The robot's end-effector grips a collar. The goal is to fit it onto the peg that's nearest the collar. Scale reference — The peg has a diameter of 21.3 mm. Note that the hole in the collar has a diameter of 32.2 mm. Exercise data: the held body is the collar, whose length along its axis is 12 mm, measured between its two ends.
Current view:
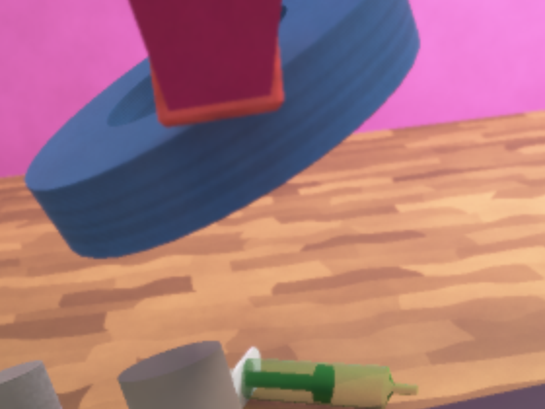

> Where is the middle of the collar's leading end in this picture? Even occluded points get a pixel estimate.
[229, 138]
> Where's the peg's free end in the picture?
[168, 360]
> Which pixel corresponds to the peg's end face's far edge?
[169, 349]
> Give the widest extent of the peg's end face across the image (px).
109 px
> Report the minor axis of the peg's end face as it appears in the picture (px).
22 px
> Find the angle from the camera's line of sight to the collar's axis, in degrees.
75°
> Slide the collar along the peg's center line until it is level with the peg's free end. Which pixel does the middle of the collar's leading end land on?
[283, 330]
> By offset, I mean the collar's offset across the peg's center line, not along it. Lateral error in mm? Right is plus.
22.3 mm
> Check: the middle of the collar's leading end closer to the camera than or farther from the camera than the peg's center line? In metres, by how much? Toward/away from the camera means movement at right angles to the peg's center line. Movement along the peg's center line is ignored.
Closer, 0.0072 m
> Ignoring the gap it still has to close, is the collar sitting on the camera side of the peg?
Yes
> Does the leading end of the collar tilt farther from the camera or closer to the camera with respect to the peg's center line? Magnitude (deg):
Farther, 17°
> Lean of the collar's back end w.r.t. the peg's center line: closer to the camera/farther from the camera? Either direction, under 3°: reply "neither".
Closer
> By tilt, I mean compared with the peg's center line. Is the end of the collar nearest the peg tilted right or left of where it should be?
right
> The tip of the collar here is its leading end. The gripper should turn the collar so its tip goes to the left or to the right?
So the tip goes to the left.
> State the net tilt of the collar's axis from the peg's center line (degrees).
21°
